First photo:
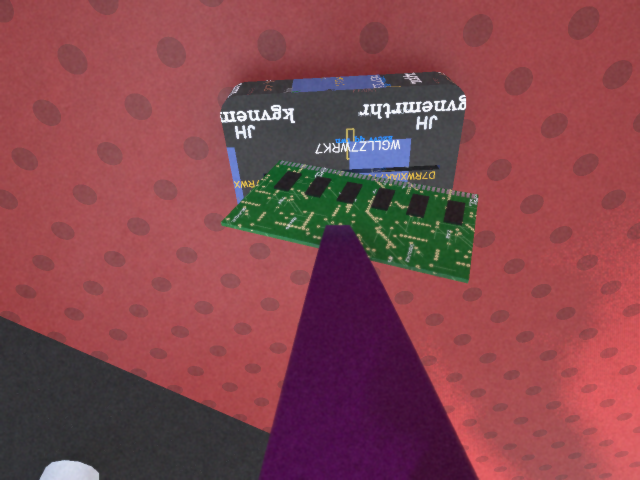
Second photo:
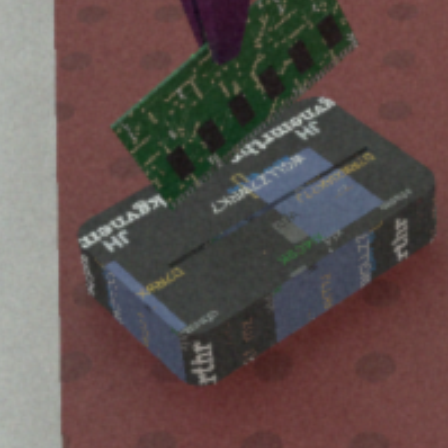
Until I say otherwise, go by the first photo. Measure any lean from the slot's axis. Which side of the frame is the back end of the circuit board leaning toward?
Left
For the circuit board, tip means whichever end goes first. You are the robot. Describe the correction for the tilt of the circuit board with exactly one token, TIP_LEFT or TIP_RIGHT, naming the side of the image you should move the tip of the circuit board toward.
TIP_LEFT
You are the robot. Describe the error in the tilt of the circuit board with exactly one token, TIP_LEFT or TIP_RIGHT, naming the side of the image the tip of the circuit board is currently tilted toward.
TIP_RIGHT
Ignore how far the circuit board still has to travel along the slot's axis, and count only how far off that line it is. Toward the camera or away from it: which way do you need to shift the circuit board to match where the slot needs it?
Away
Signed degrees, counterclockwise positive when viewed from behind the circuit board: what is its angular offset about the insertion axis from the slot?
-3
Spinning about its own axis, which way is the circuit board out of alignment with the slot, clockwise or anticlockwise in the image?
It's out clockwise.
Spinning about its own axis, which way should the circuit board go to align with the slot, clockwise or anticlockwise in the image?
It should go anticlockwise.
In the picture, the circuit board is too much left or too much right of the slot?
Too much right
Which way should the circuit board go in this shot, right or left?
It should go left.
